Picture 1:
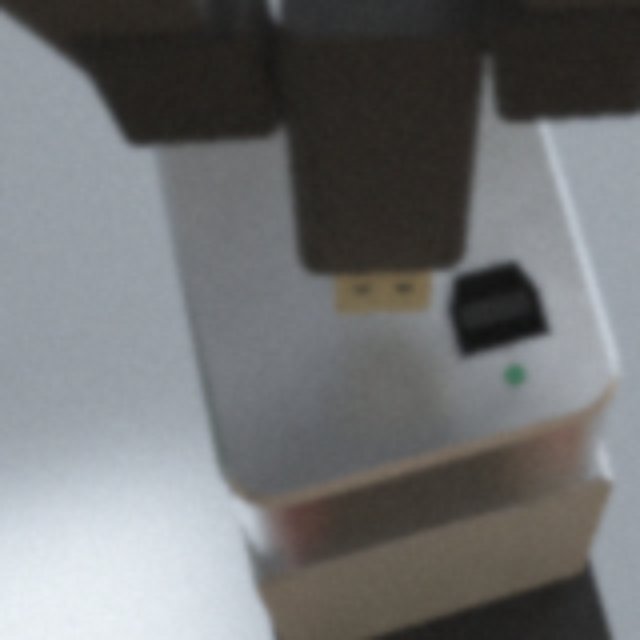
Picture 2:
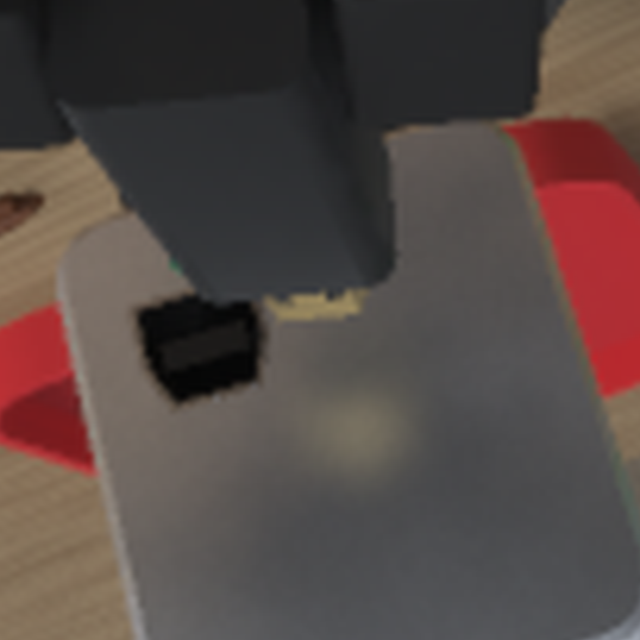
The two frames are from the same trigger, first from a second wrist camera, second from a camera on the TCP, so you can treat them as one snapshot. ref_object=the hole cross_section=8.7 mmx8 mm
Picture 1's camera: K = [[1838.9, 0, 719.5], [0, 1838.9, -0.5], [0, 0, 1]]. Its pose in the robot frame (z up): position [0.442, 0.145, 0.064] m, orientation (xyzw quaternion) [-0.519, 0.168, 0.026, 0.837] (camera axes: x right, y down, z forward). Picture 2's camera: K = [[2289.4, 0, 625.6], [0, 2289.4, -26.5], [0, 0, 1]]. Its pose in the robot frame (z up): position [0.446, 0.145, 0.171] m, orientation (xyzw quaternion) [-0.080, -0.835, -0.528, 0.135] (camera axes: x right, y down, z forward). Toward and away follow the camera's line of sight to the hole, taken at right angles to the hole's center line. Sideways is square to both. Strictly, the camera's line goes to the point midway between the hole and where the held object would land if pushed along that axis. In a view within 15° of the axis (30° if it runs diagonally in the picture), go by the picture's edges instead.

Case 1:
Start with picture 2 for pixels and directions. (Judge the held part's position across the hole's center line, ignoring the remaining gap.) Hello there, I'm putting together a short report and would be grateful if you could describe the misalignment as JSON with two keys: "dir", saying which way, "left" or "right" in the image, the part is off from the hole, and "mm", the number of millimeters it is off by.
{"dir": "right", "mm": 9.7}
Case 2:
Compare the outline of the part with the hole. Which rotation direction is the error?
Clockwise
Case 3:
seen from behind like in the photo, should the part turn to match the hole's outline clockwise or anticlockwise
anticlockwise
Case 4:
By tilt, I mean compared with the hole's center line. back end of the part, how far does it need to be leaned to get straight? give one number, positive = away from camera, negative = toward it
+2°
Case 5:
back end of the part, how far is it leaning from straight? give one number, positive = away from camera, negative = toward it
-2°
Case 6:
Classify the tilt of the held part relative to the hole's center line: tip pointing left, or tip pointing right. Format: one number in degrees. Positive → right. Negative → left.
+3
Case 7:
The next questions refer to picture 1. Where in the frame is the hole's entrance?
[495, 306]
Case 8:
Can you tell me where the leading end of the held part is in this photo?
[382, 273]
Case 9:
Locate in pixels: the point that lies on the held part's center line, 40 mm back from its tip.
[382, 49]
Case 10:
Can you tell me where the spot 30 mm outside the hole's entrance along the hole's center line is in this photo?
[505, 189]
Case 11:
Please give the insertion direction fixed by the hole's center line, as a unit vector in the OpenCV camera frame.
[-0.13, 0.46, 0.88]
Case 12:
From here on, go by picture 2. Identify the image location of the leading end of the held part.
[318, 267]
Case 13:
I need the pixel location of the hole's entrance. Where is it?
[203, 343]
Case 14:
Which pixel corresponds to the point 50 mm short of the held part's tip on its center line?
[179, 11]
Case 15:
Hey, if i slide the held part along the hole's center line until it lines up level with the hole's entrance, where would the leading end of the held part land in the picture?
[337, 322]
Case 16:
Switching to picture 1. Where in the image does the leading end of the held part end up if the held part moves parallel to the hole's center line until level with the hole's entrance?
[386, 319]
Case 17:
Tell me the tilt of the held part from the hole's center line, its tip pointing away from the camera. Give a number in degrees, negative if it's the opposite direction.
-3
